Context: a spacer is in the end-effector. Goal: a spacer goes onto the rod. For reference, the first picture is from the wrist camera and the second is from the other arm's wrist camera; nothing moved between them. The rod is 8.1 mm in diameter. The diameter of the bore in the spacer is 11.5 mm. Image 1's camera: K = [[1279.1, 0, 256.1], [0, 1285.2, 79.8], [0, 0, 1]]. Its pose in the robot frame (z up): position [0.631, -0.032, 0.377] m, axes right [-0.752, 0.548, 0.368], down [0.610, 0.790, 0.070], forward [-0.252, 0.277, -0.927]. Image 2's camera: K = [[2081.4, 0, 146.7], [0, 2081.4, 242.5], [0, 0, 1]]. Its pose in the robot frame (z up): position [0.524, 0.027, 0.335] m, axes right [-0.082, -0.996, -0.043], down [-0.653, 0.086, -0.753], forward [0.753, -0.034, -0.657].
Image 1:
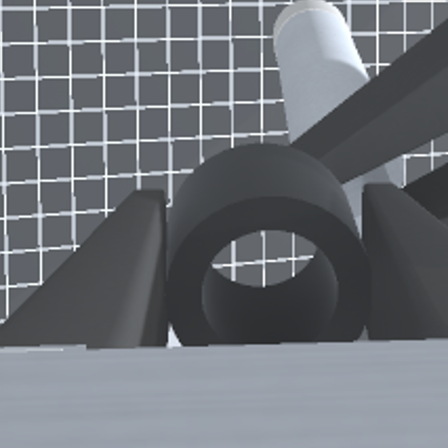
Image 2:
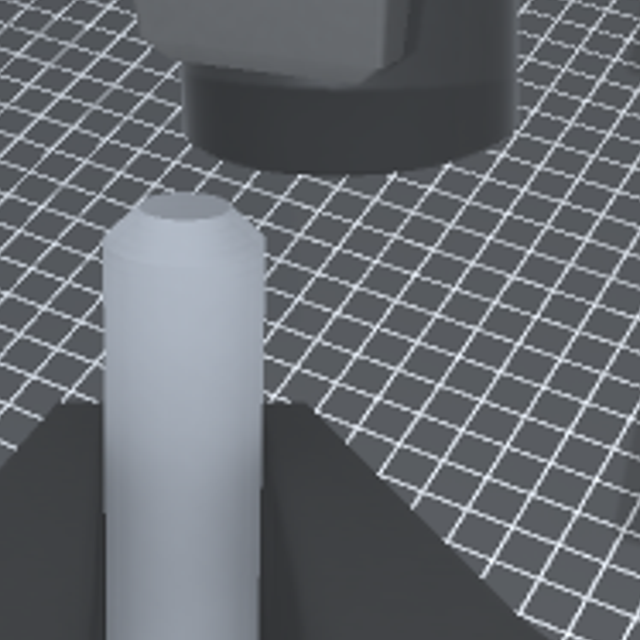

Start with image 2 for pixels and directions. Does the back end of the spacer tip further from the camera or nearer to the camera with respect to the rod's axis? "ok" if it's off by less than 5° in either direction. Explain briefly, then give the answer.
If it were straight, the spacer would be seen about 74° from end-on
It's seen about 73° from end-on
Its back end leans 74 - 73 = 1° nearer to the camera, so its leading end points further from the camera
Final answer: ok

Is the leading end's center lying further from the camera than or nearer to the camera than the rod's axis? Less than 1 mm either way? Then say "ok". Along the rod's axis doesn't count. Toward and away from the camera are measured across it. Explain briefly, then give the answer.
Image 2: leading end at [349, 126], rod at [184, 206]
Image 1: leading end at [260, 230], rod at [375, 259]
Let g be the gap along the axis, d the offset away from image 2's camera, and s the offset to the right in image 2
s ≈ 8.3 mm
In image 2 it looks 4.2 mm out along the axis: 0.95 g + 0.3 d - 0.01 s = 4.2
In image 1 it looks -9.6 mm across the axis (right is positive): -0.98 d - 0.17 s = -9.6
Solving: g = 1.9 mm, d = 8.4 mm
Final answer: further

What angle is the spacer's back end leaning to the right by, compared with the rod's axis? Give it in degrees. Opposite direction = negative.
-3
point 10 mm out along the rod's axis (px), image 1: [387, 301]
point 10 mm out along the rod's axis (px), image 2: [185, 6]
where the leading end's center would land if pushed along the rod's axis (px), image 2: [348, 161]
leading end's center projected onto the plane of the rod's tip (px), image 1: [259, 223]
